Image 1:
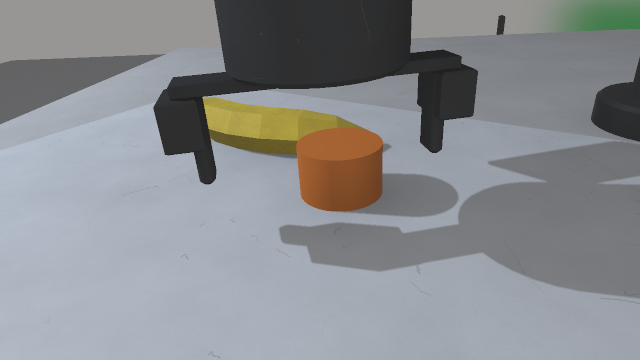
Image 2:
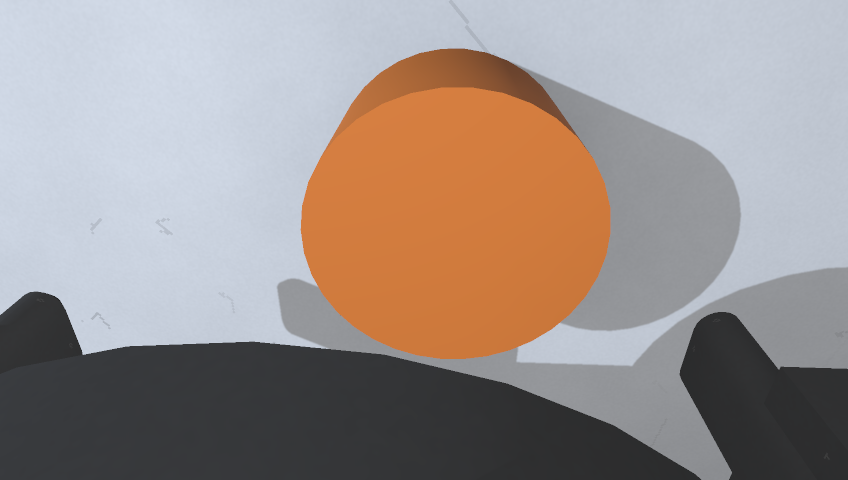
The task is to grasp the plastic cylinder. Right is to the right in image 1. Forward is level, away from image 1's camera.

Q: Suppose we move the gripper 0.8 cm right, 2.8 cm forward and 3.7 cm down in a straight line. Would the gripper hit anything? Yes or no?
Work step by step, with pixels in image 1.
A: Path of the gripper's tip: (323, 163) to (339, 198)
Height above the table: 2.9 cm to -0.9 cm
After 3.7 cm, a finger hits the table at (428, 173).
Answer: Yes
